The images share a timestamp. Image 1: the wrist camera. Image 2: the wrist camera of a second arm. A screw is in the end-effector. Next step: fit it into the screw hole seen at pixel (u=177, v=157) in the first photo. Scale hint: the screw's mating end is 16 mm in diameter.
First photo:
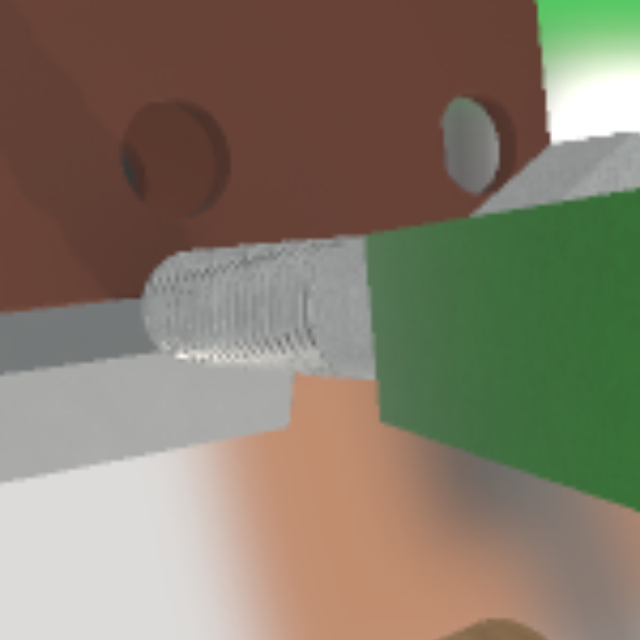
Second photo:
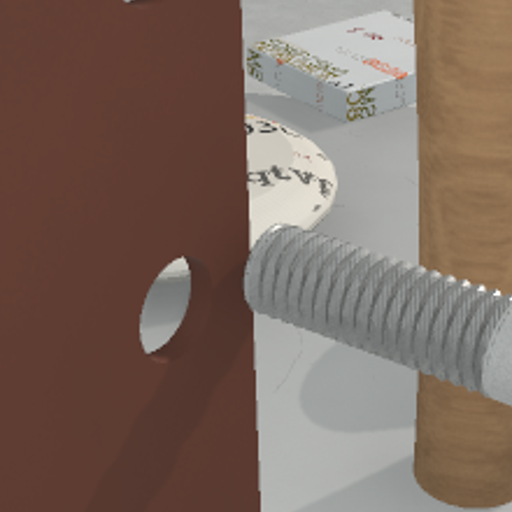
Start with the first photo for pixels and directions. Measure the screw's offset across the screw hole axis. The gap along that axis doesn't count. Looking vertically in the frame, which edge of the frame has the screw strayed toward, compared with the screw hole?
The bottom edge
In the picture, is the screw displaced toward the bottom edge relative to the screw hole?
Yes
